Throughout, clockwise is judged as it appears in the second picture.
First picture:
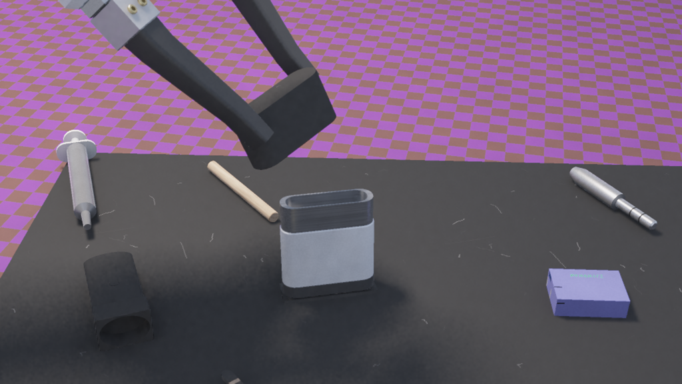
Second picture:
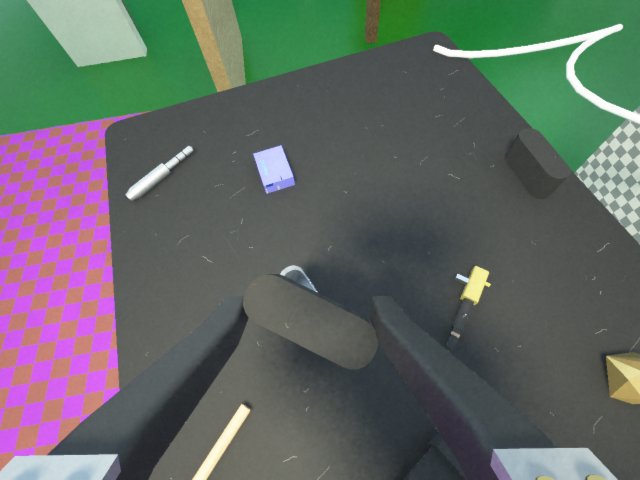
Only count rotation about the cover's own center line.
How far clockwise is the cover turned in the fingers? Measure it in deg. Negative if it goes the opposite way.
26
